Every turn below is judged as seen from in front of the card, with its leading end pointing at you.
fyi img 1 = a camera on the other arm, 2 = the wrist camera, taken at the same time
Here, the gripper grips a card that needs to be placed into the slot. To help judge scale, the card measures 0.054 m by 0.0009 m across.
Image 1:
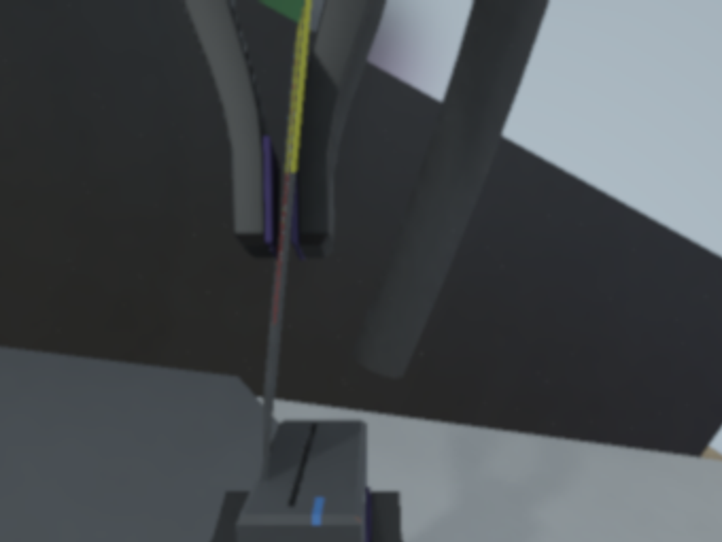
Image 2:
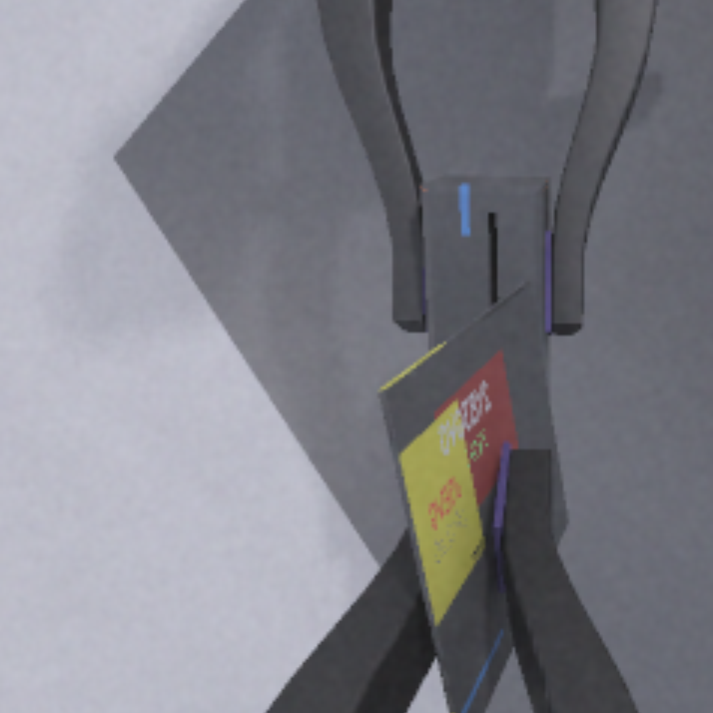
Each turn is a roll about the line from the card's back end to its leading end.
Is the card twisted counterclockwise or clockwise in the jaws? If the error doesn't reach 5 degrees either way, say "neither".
clockwise
